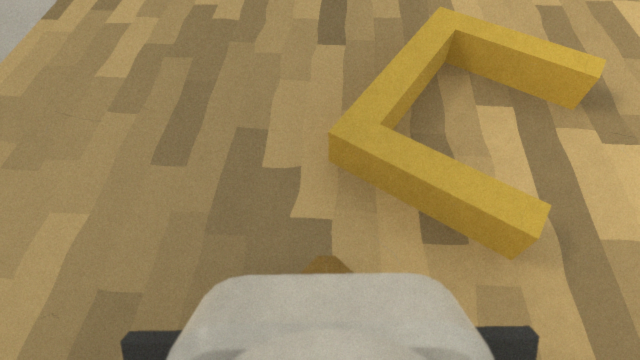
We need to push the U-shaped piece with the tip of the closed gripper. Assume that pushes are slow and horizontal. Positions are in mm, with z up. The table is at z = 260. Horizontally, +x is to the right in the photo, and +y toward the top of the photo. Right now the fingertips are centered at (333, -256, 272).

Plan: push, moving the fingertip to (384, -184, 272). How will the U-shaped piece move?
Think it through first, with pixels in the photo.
The push goes from (326, 267) to (413, 145).
In the photo, it goes mostly up.
The center of mass is at (446, 100).
The push's line passes through the center of mass.
Pushing up, through the center of mass, slides it with almost no turn.
Answer: It slides along with almost no turn.

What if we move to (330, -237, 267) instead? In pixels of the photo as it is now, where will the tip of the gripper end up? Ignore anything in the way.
(318, 234)

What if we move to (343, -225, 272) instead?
(344, 208)

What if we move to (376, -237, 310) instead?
(433, 187)

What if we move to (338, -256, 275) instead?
(336, 265)
